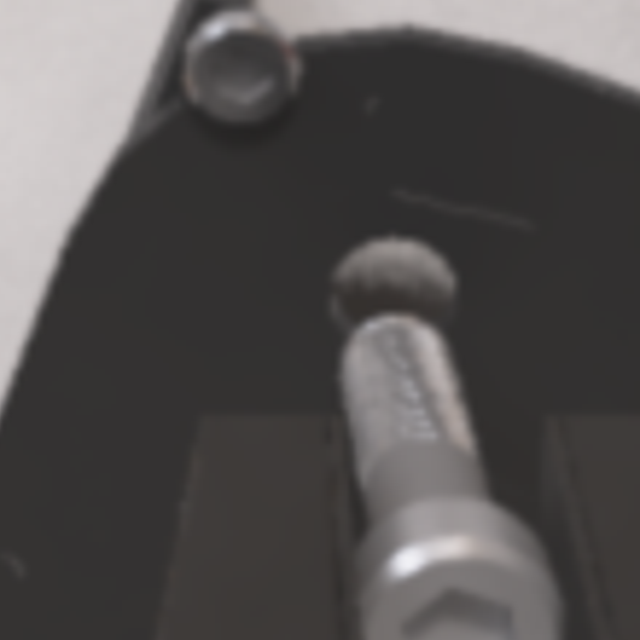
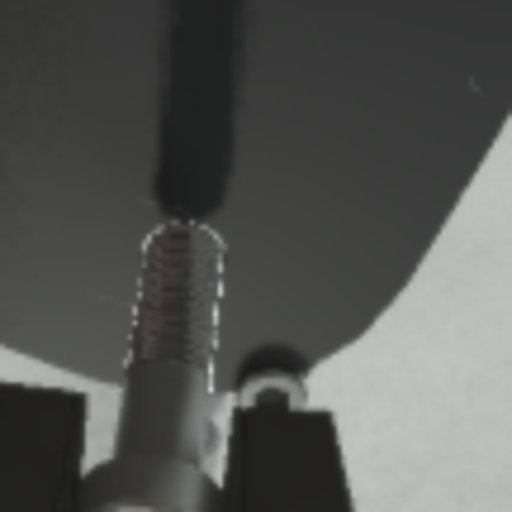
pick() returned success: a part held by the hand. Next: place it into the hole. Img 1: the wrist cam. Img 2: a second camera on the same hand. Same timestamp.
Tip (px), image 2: [184, 250]
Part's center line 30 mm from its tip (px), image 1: [454, 617]
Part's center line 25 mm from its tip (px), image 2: [155, 473]
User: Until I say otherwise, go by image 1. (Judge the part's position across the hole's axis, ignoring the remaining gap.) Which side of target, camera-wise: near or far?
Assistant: Far.
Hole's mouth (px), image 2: [183, 257]
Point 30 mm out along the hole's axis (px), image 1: [401, 573]
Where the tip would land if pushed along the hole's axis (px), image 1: [395, 342]
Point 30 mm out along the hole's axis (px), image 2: [184, 506]
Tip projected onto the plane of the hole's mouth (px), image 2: [184, 230]
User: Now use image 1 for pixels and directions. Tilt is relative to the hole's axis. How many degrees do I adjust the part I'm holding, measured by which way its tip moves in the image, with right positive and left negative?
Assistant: 4°
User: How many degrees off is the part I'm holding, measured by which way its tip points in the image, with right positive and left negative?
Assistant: -4°
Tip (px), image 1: [395, 365]
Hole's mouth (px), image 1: [393, 298]
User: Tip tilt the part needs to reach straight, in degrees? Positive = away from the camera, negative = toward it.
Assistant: -4°
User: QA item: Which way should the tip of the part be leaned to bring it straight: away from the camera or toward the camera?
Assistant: The tip should be leaned 4° toward the camera.
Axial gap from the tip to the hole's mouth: 3.0 mm
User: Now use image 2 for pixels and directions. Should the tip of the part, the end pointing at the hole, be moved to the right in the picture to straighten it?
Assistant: No
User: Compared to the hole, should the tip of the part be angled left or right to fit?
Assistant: Left.
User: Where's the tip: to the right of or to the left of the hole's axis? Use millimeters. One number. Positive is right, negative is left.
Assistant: 0.1
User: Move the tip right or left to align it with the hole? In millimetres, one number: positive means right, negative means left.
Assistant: -0.1
